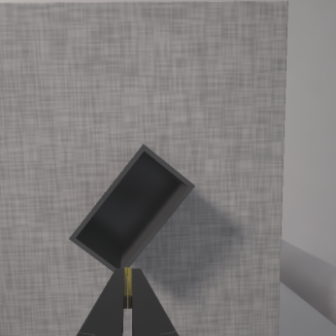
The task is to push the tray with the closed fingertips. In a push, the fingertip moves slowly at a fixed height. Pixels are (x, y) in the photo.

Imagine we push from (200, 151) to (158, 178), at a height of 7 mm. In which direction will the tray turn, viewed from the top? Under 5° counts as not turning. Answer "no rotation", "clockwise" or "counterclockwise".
no rotation
